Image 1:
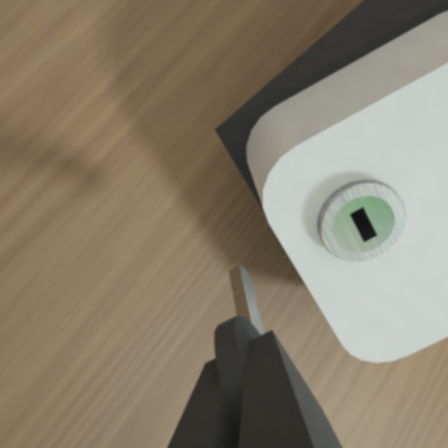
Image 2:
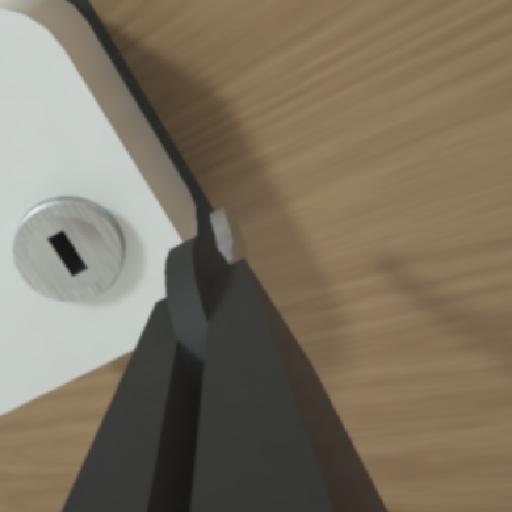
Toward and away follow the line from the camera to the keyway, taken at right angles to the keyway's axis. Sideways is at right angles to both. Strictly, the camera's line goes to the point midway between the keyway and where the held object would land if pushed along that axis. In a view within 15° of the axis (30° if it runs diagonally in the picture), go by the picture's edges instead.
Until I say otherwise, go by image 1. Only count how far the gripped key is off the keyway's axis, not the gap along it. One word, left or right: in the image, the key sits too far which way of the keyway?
left

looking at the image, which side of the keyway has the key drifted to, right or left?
left
